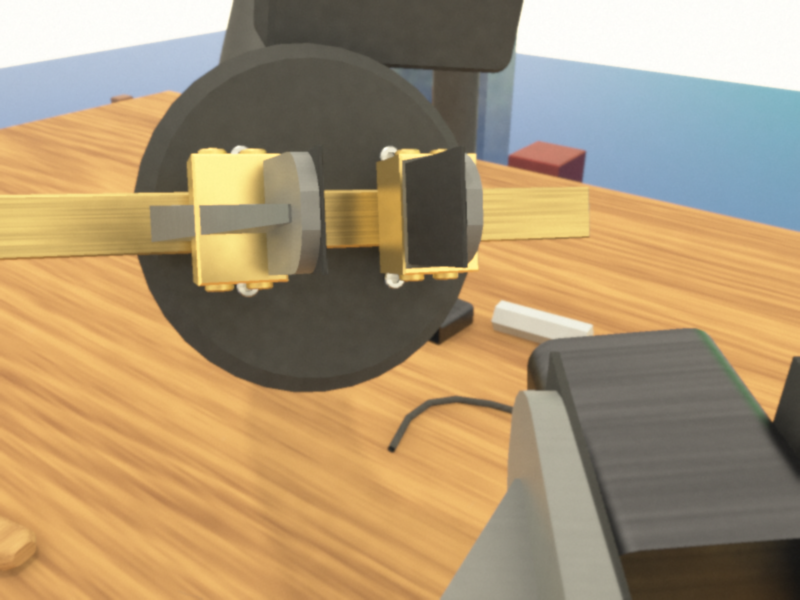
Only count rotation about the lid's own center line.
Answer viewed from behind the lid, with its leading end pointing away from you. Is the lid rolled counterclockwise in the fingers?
yes
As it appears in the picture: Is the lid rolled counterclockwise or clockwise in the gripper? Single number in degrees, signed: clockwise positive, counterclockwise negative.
-5
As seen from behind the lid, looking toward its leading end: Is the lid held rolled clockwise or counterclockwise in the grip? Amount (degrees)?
counterclockwise, 5 deg
